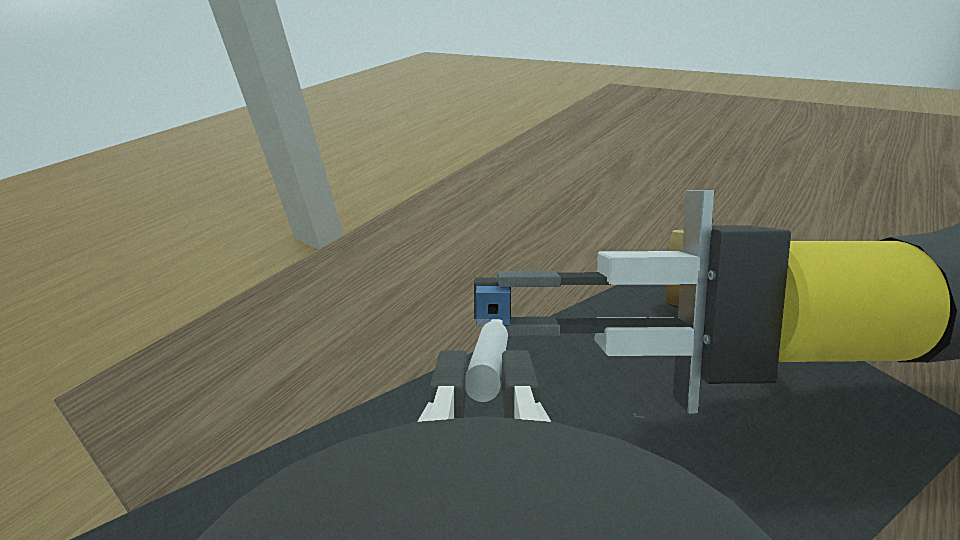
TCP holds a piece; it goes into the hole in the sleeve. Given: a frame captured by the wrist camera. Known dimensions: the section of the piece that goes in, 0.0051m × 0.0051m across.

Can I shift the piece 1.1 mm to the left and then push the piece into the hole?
No. Swing the piece's rear end 5° to the right, pivoting on its tip. Twist it 3° anticlockwise, as seen from its rear end. Then make that move, and guide it straight in.
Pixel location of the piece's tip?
[496, 324]
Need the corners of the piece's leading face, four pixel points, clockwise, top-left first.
[491, 319], [502, 319], [502, 330], [490, 329]
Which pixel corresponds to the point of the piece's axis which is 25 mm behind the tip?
[492, 341]
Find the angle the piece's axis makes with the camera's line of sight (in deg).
16
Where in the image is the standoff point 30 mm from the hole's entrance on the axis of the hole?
[494, 325]
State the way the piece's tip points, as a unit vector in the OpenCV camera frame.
[0.09, -0.14, 0.99]
